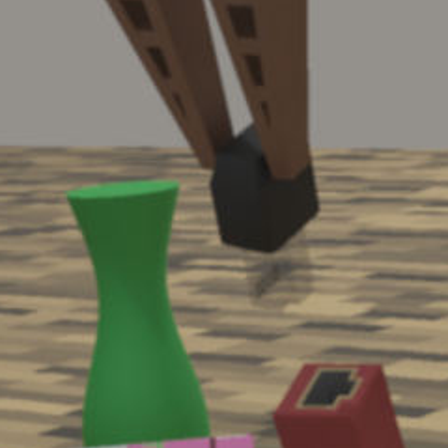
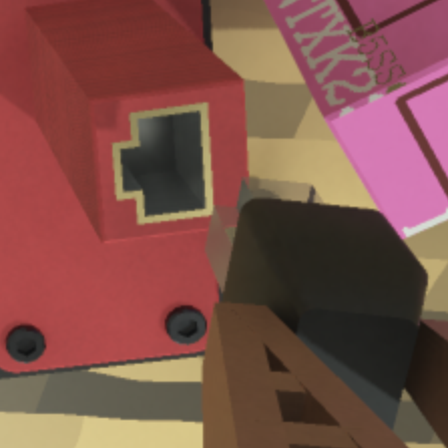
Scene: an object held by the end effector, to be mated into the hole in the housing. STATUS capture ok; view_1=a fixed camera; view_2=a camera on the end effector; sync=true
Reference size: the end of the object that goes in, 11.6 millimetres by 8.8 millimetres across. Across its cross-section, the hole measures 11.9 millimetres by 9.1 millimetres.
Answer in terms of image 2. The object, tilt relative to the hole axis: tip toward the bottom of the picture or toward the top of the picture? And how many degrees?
1° up

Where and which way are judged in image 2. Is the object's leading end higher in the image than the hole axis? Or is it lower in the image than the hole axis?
lower

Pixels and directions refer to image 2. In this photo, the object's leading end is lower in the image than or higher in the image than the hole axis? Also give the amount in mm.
0.8 mm lower

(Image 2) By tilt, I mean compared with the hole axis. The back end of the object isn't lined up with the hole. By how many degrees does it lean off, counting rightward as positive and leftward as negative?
-5°

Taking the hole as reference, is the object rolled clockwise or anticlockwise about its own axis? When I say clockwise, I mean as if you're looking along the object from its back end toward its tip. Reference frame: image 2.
clockwise

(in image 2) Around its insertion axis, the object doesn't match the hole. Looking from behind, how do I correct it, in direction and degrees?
Counter-clockwise by 13°

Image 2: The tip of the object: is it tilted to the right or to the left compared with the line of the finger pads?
right

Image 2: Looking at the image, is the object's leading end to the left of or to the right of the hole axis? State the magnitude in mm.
4.6 mm right
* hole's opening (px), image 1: [326, 388]
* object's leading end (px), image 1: [283, 294]
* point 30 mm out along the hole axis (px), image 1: [289, 258]
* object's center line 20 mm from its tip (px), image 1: [266, 205]
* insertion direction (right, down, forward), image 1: [0.23, 0.83, 0.52]
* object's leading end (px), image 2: [265, 232]
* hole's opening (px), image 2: [171, 164]
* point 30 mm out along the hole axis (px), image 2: [243, 255]
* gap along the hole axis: 20.9 mm
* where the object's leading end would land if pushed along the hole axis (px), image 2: [212, 171]
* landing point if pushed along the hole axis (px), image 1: [309, 383]
